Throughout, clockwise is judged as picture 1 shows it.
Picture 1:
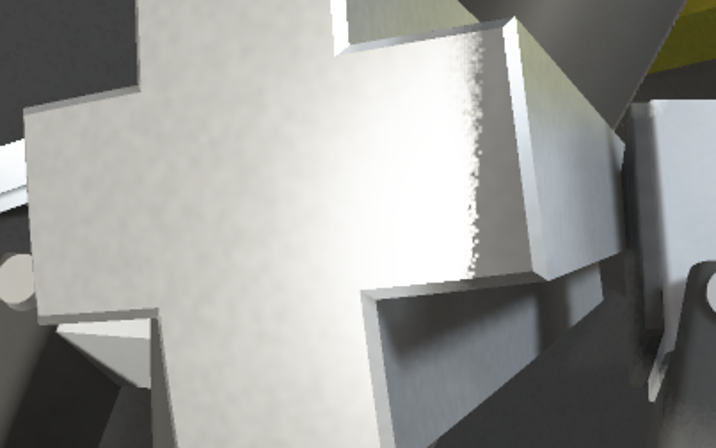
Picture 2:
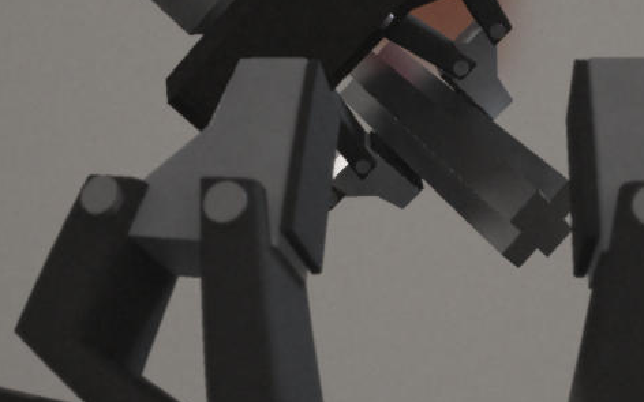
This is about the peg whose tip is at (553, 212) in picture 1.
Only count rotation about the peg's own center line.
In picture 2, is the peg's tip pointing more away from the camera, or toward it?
toward
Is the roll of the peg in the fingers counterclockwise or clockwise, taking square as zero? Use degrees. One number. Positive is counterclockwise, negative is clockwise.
7.2
